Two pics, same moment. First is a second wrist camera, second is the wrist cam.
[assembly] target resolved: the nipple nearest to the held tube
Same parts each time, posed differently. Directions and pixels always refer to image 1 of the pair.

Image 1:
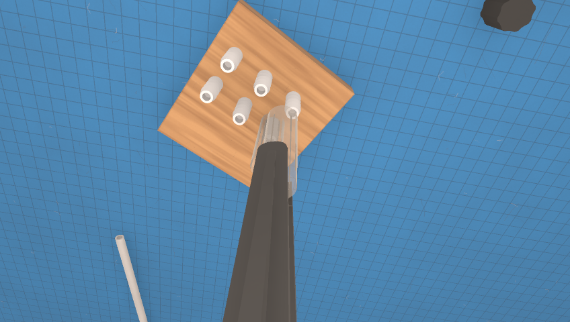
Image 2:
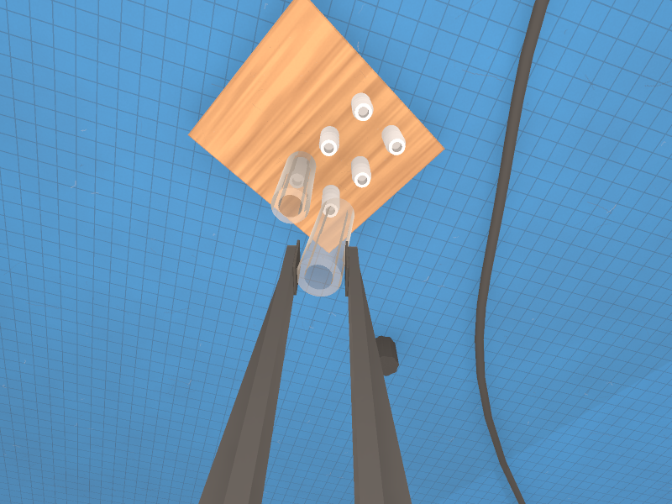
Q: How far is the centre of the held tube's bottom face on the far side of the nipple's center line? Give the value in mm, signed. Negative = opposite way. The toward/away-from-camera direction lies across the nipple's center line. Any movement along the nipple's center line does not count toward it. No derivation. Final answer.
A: -2.3

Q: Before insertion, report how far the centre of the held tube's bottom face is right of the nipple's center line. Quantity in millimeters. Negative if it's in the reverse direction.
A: -4.7

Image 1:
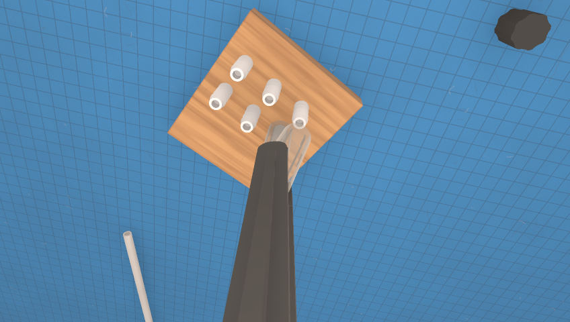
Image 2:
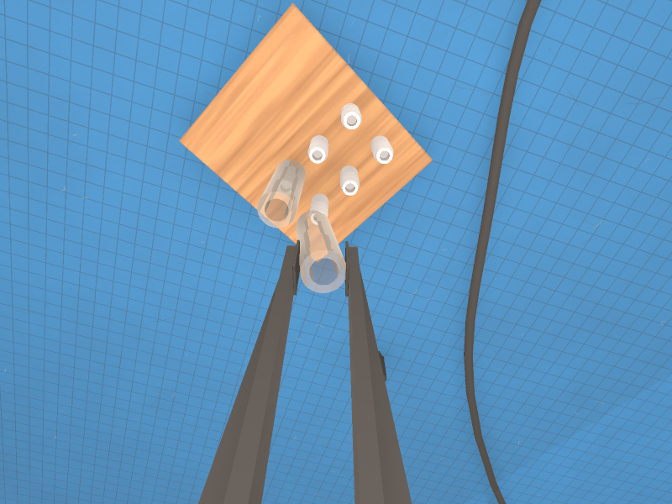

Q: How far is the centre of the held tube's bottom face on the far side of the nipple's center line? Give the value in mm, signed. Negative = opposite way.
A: 1.8

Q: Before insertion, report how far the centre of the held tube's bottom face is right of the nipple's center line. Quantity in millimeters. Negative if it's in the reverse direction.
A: -0.6

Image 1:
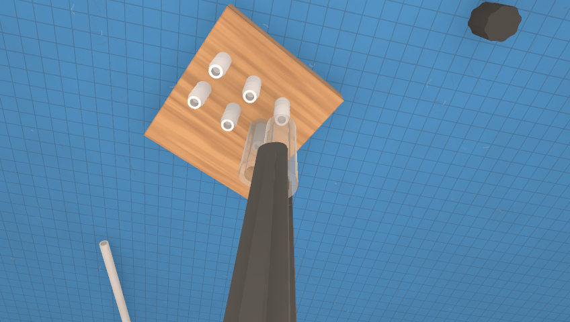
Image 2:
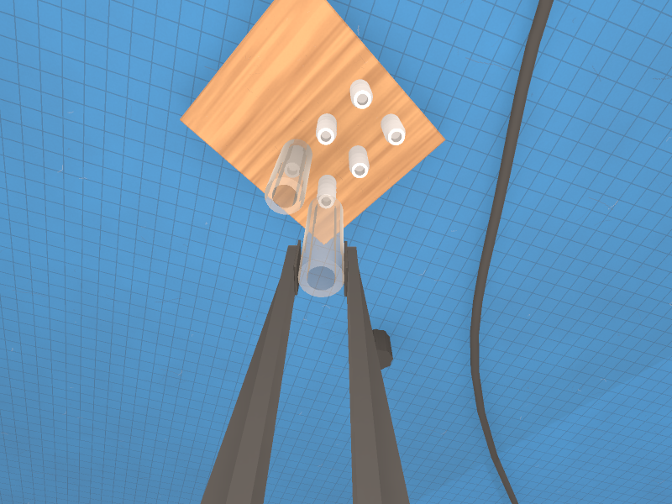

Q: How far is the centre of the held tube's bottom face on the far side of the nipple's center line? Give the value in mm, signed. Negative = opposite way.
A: 0.0

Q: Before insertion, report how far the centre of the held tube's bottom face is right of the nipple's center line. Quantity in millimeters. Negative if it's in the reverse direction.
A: 0.0

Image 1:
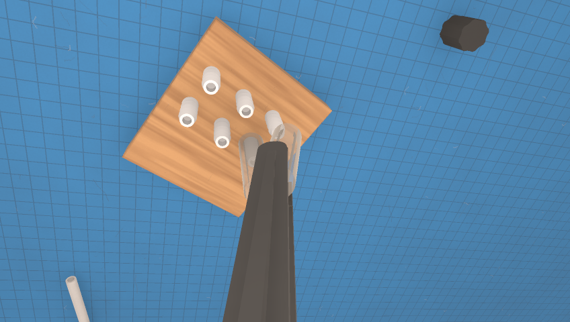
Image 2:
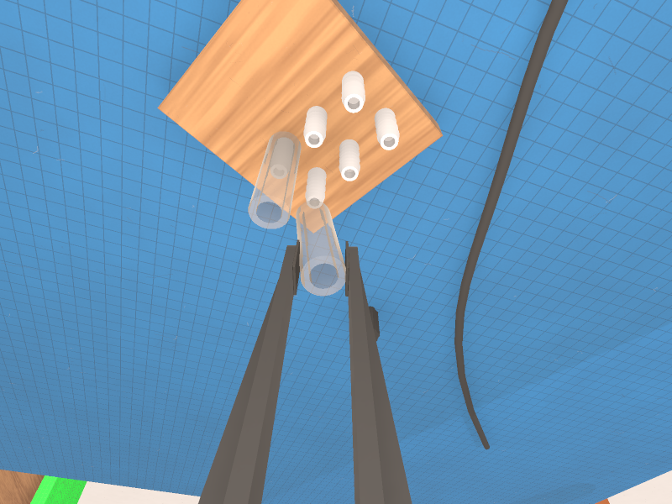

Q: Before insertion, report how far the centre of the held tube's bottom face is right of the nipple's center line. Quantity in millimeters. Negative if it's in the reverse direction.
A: 3.6
